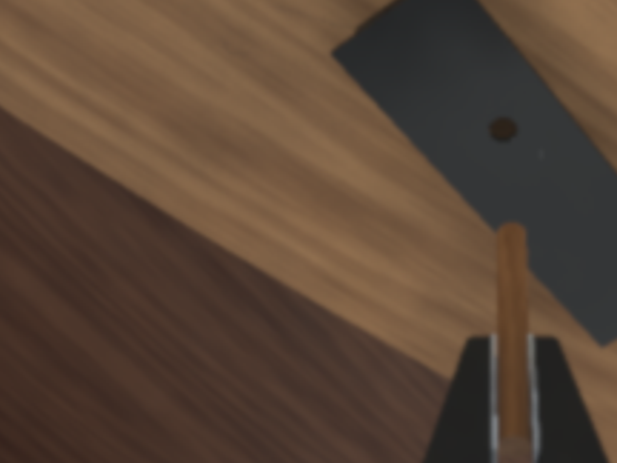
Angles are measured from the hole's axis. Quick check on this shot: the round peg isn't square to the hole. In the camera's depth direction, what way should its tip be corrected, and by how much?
Away from the camera, 2.4°
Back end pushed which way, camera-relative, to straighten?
Toward the camera.
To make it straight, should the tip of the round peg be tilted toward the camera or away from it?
The tip should be tilted 2.4° away from the camera.
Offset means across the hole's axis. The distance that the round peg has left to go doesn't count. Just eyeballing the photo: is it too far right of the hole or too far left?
It's too far right.
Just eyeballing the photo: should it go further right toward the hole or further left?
It should go further left.
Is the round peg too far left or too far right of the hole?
right
